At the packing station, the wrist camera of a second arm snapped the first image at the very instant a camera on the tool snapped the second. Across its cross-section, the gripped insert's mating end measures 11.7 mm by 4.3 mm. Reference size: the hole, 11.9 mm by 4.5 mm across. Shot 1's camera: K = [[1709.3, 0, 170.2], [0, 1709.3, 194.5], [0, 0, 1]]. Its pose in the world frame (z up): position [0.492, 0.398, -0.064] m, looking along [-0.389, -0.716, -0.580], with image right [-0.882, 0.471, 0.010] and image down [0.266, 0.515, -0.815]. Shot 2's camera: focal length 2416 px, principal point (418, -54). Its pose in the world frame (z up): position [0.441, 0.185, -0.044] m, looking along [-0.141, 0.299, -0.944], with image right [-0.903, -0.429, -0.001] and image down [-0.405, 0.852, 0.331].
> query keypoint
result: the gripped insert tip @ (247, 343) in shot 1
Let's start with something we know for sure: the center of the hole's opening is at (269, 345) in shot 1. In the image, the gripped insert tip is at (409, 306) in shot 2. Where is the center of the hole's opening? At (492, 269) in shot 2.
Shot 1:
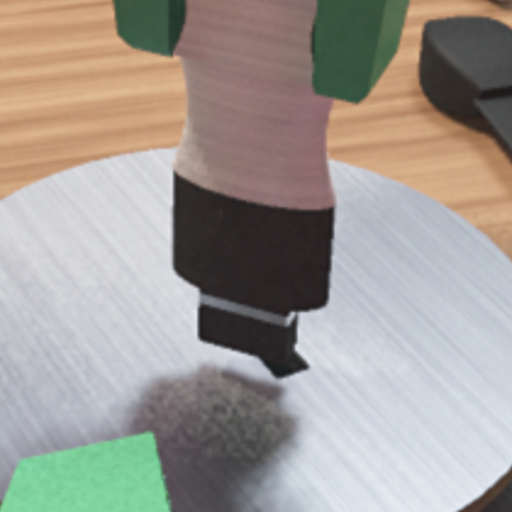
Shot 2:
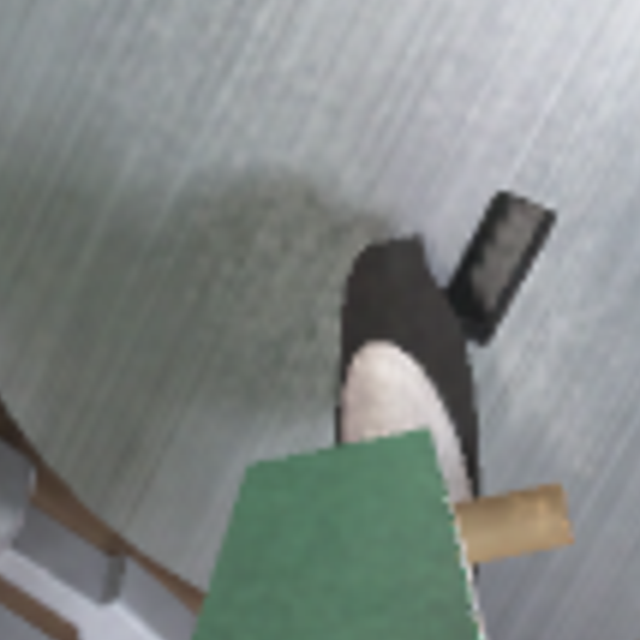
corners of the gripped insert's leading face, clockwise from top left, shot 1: (212, 322), (294, 345), (283, 365), (199, 341)
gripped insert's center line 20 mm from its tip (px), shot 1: (252, 211)
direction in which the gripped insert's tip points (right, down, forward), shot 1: [-0.01, 0.82, 0.57]
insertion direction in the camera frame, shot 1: [-0.01, 0.81, 0.58]
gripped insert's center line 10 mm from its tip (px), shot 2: (409, 373)
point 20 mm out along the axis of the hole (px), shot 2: (500, 405)
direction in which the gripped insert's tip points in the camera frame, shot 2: [0.00, -0.32, 0.95]
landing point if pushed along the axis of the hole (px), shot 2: (410, 276)
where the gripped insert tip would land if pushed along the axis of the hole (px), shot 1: (245, 372)
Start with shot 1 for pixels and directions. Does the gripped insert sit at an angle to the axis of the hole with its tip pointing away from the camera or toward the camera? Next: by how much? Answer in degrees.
0°
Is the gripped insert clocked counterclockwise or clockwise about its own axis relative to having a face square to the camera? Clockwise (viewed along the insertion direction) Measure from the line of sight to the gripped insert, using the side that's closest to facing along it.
clockwise
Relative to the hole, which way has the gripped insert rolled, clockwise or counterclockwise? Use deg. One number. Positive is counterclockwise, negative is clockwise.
38
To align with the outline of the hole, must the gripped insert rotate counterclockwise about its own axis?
no
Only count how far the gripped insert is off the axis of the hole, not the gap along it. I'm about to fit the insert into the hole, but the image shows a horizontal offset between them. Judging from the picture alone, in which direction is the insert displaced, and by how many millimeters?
Left, 3 mm.
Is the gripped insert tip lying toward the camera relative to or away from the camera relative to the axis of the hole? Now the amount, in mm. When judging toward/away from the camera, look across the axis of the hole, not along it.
toward, 6 mm
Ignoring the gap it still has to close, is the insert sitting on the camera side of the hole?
Yes
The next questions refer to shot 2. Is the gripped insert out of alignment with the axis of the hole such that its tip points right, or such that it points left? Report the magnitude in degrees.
0°
